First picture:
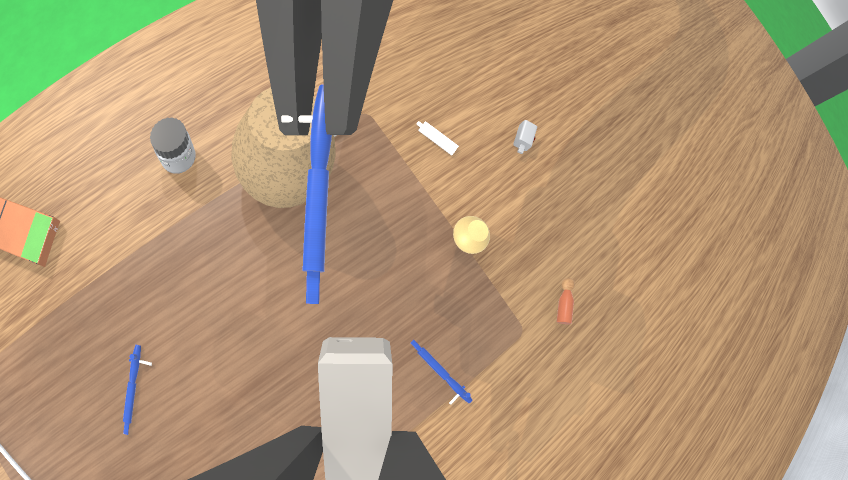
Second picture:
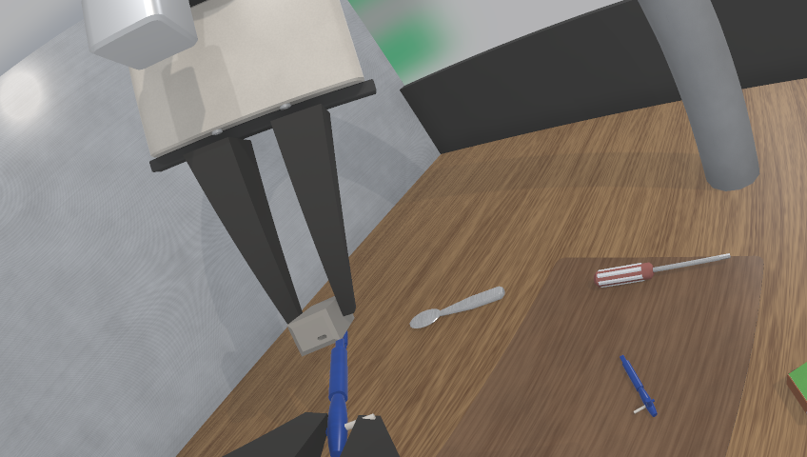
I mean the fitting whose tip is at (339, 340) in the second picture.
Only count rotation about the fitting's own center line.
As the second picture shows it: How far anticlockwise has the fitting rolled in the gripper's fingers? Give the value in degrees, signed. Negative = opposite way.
24
